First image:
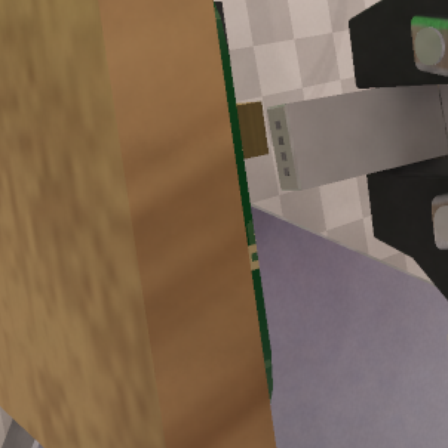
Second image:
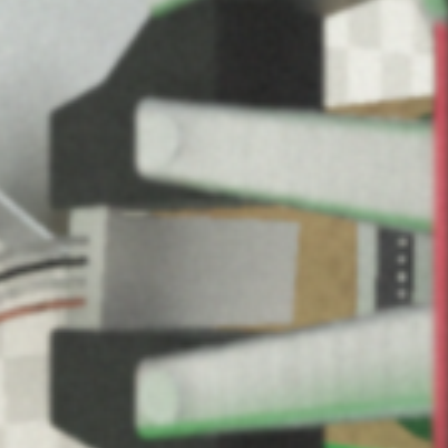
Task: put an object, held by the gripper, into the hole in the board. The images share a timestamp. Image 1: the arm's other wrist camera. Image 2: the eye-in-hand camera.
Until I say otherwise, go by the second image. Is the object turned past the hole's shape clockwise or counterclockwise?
clockwise
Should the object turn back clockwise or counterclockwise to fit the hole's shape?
counterclockwise
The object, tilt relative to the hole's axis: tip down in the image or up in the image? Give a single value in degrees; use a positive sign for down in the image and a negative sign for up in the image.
0
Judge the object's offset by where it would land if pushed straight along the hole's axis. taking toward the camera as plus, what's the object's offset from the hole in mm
-4 mm
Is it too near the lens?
No
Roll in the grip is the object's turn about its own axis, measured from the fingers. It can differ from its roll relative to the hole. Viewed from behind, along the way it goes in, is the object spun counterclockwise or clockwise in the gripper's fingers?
clockwise
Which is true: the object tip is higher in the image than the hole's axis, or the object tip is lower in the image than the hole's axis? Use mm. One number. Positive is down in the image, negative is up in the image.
0
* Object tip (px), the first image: x=282, y=148
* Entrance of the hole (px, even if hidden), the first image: x=194, y=174
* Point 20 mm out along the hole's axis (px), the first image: x=332, y=145
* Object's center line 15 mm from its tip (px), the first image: x=371, y=129
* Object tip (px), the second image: x=280, y=271
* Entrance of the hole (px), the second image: x=394, y=268
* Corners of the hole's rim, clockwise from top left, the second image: x=376, y=218, x=414, y=217, x=413, y=319, x=374, y=316
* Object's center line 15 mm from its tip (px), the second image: x=183, y=271
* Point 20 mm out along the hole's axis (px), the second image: x=278, y=268
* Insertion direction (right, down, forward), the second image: [0.83, 0.00, 0.56]
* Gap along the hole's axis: 15 mm
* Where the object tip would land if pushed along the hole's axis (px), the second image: x=365, y=270
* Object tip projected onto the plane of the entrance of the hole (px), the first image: x=177, y=170
